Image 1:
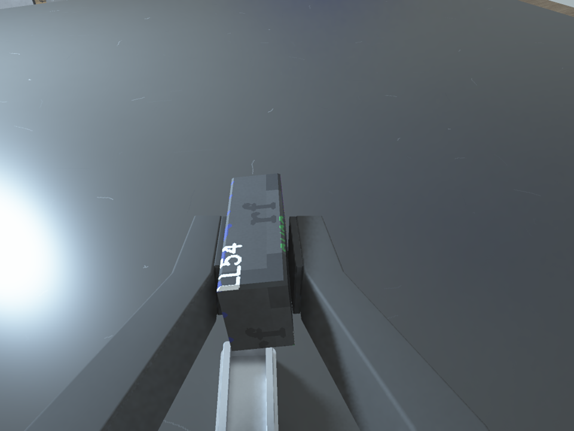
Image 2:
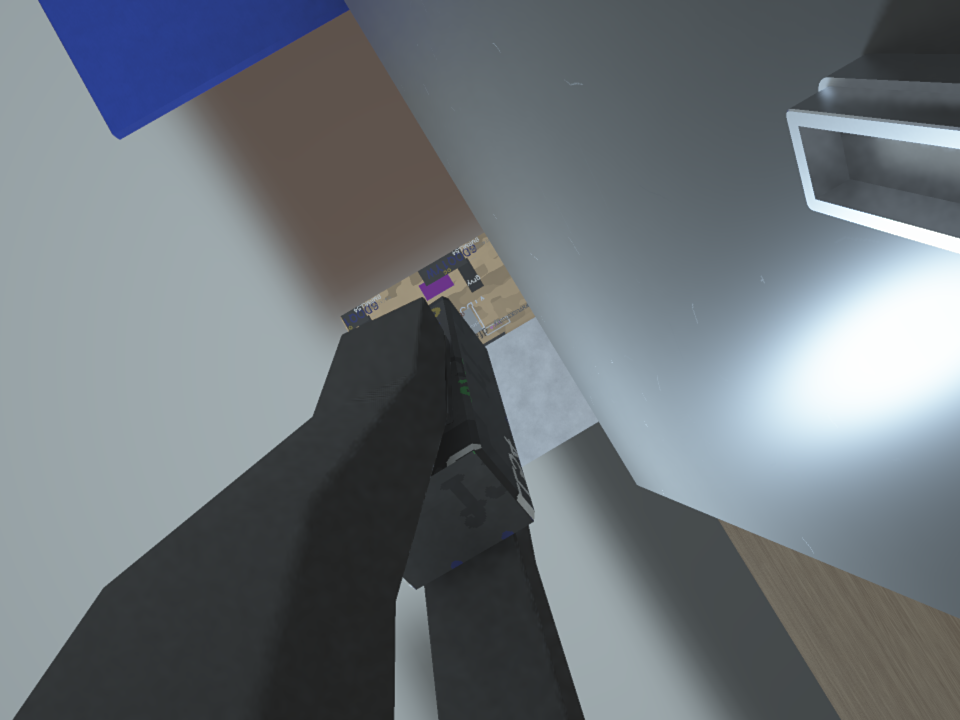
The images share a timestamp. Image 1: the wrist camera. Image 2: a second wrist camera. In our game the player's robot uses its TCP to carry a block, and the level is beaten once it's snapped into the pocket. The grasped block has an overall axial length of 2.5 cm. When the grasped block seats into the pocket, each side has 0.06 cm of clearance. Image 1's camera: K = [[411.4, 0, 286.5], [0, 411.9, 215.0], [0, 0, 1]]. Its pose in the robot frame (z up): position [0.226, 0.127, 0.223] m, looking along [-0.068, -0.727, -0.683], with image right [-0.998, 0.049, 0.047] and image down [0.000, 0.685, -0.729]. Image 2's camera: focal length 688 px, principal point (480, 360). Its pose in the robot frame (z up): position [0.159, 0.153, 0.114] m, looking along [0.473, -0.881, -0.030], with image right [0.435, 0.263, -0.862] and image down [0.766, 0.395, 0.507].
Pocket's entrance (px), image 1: (246, 402)
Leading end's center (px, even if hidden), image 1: (263, 279)
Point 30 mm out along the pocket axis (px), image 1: (245, 373)
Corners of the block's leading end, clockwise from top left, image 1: (243, 232), (283, 228), (291, 345), (235, 350)
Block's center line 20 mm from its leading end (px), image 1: (256, 232)
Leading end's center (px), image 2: (484, 388)
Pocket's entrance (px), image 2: (909, 185)
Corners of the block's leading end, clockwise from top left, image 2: (448, 298), (487, 349), (534, 511), (481, 447)
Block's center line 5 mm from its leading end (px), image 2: (463, 401)
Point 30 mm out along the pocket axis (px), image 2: (778, 263)
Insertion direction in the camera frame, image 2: [0.86, -0.51, 0.03]
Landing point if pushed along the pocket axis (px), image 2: (891, 148)
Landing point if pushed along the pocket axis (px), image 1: (262, 395)

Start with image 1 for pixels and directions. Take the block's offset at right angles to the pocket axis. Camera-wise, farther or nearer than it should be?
Farther

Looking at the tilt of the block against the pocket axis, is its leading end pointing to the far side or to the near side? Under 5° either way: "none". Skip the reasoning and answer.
Near side

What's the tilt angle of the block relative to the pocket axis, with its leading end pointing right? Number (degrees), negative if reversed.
6.9
